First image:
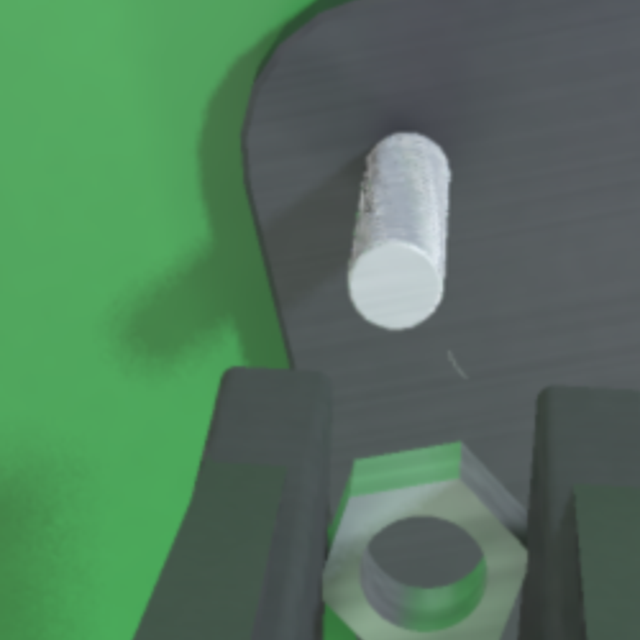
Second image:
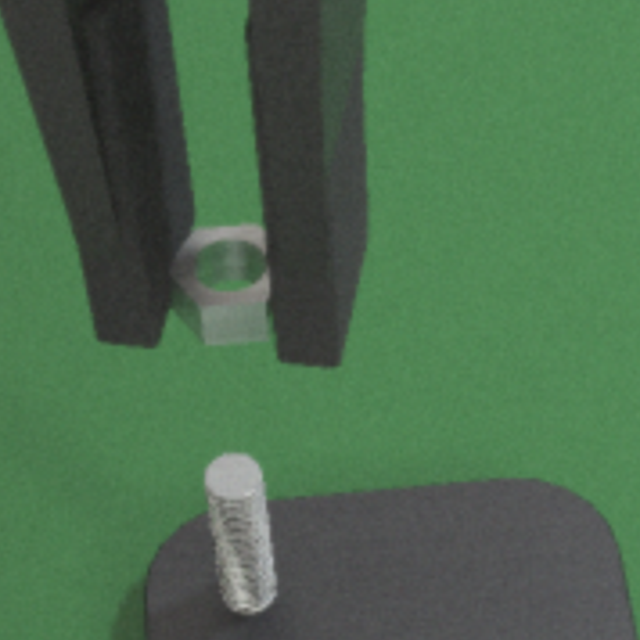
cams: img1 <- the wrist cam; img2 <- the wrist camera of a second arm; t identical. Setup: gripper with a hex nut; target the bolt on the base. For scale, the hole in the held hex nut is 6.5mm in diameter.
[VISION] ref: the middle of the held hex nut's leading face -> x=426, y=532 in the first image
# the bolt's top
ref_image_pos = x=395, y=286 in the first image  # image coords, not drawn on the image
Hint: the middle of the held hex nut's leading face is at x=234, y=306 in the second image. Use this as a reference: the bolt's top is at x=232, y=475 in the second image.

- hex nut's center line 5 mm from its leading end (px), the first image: x=423, y=573
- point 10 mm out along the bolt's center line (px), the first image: x=388, y=351
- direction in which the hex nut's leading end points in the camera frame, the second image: [-0.03, 0.62, 0.78]
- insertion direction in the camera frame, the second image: [-0.03, 0.58, 0.82]
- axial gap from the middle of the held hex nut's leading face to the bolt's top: 28.5 mm
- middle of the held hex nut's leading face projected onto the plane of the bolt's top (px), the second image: x=257, y=495
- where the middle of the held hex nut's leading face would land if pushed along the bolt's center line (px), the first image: x=439, y=320

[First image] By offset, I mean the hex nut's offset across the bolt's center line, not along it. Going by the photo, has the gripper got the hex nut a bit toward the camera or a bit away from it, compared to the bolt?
A bit away from the camera, 2.0 mm.

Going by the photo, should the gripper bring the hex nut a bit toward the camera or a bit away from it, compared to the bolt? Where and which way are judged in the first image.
A bit toward the camera, 2.0 mm.

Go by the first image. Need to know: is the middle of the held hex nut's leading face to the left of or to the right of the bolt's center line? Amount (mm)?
2.9 mm right

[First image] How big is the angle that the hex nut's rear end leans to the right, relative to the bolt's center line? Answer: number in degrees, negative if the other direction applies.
-1

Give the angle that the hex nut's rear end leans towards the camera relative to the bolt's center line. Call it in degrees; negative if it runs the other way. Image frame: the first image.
+3

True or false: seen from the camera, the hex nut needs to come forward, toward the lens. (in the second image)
False

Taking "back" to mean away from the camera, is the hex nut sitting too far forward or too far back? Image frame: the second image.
too far forward
